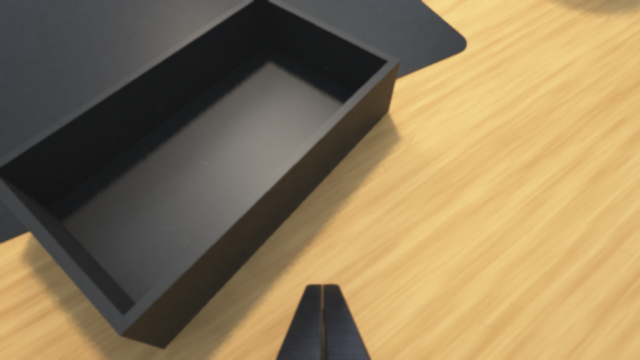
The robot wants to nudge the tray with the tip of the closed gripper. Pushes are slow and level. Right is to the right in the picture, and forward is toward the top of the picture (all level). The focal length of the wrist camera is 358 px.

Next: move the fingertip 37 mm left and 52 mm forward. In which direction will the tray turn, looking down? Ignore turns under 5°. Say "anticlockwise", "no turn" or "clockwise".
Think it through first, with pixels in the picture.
The push goes from (322, 288) to (243, 175).
In the picture, it goes mostly up.
The center of mass is at (223, 143). Projected to the push's height, it's at (225, 147).
The push's line passes through the center of mass.
Pushing up, through the center of mass, slides it with almost no turn.
Answer: no turn
